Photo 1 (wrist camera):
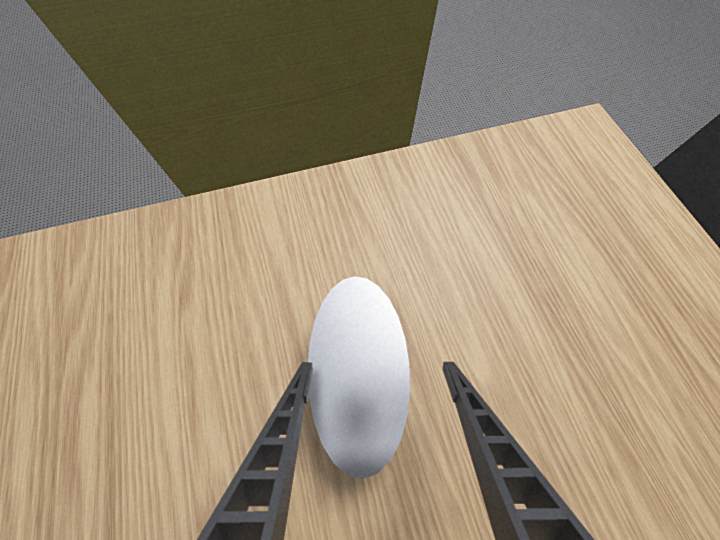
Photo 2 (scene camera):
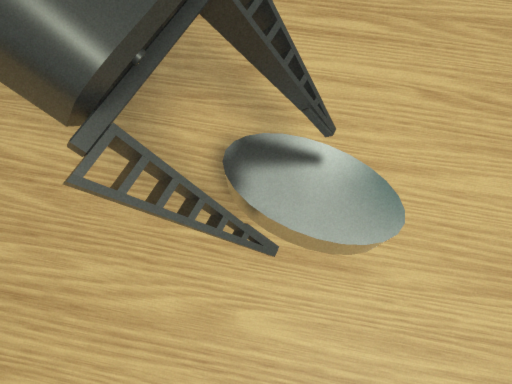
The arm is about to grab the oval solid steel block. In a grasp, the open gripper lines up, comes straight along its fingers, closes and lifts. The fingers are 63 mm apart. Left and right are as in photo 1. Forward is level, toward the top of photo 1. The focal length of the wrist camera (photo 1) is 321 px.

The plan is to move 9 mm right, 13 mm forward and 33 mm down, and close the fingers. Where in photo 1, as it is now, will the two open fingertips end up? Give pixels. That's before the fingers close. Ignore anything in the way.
[336, 350] and [442, 349]

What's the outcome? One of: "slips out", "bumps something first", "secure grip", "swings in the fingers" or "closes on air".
bumps something first

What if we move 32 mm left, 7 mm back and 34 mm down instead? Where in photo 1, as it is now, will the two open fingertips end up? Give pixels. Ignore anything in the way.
[263, 384] and [373, 384]

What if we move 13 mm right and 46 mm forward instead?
[341, 277] and [457, 277]
